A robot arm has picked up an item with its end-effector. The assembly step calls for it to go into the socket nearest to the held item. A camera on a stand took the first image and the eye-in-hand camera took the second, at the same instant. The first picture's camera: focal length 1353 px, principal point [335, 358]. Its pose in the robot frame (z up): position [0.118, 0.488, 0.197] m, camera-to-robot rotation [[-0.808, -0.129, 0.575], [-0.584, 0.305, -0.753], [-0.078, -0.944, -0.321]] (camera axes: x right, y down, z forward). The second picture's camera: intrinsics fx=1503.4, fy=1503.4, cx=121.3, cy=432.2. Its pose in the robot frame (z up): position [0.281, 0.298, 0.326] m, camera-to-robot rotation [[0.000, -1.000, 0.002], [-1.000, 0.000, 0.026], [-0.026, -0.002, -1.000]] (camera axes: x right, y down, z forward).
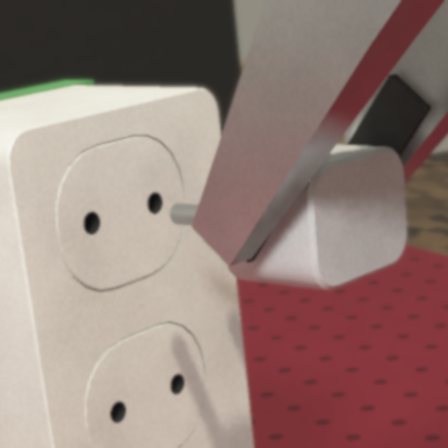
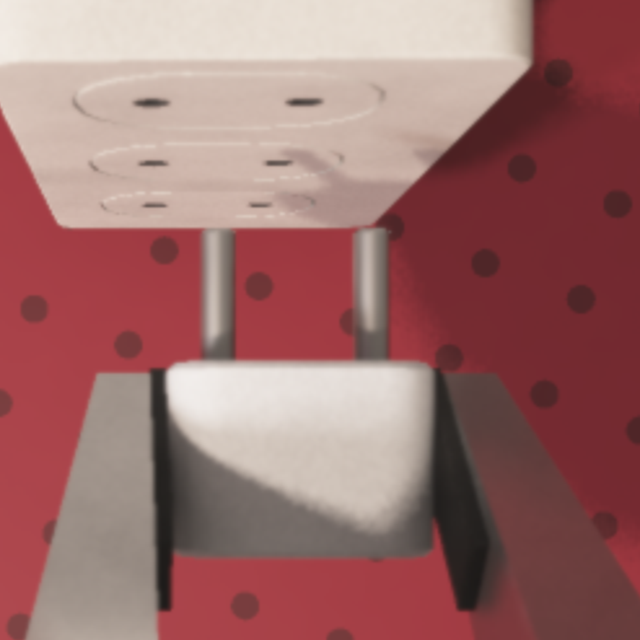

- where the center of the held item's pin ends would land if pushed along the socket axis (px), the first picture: [150, 199]
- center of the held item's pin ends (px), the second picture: [295, 229]
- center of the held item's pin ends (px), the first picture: [206, 204]
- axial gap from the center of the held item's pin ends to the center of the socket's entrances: 16.0 mm
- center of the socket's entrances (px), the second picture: [227, 102]
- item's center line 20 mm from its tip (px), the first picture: [281, 210]
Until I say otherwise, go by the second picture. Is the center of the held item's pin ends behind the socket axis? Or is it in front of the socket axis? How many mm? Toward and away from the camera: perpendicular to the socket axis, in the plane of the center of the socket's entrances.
0.5 mm in front
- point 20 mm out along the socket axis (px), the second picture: [227, 263]
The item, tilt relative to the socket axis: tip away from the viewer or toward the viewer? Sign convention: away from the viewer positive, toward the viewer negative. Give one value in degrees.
0
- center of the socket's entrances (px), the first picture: [124, 212]
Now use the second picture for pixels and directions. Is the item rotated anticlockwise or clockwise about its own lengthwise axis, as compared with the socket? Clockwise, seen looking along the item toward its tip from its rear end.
clockwise
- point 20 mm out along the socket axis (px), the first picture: [195, 219]
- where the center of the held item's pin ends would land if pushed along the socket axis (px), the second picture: [295, 100]
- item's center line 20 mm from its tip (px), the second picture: [295, 391]
